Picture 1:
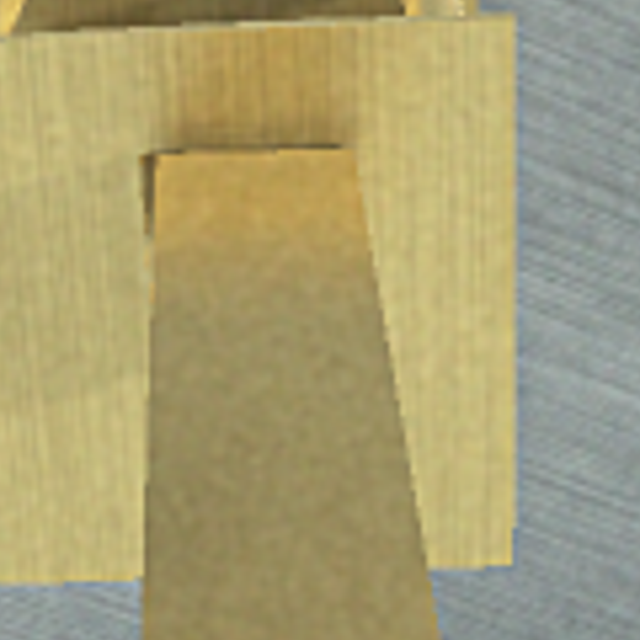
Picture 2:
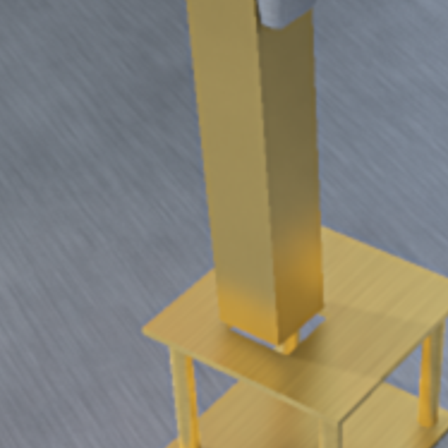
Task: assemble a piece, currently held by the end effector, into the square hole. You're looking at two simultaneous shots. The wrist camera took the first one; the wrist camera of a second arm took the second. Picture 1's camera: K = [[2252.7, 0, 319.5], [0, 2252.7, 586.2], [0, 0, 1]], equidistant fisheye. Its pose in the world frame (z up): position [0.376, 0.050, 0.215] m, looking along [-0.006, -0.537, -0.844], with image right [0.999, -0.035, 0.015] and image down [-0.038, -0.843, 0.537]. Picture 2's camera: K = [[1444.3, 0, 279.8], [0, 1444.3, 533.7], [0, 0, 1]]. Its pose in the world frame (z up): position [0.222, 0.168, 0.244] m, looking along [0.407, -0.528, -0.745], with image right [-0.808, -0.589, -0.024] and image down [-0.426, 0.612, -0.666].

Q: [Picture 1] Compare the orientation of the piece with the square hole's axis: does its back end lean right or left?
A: Right
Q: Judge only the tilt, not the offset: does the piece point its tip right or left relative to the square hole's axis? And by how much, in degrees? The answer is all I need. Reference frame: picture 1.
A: 2.1 degrees left
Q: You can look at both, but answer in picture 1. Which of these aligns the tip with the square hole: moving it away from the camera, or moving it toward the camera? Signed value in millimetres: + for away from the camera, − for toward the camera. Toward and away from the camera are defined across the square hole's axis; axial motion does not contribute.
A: 0.6
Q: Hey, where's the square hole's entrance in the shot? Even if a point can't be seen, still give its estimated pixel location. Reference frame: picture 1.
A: [243, 239]
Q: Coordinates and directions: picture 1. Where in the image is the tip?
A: [256, 241]
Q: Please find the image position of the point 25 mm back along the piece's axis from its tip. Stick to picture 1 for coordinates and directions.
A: [266, 377]
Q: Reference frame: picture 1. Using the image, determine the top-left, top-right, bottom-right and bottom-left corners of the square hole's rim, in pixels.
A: [139, 153], [338, 145], [344, 323], [152, 331]
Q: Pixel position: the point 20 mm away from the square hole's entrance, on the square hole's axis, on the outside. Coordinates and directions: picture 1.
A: [239, 345]
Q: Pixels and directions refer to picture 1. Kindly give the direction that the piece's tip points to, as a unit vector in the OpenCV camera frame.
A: [-0.05, -0.54, 0.84]
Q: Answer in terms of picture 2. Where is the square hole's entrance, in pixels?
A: [278, 320]
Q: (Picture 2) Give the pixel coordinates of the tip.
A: [272, 314]
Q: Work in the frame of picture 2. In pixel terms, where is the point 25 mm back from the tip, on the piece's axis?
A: [265, 216]
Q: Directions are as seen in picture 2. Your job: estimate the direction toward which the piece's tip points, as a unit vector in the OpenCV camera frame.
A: [0.05, 0.68, 0.73]
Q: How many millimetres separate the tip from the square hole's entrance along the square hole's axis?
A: 1.6 mm
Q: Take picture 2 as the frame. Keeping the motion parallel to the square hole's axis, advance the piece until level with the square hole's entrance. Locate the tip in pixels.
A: [272, 319]
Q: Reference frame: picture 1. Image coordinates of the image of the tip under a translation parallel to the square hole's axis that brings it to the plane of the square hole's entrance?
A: [257, 233]
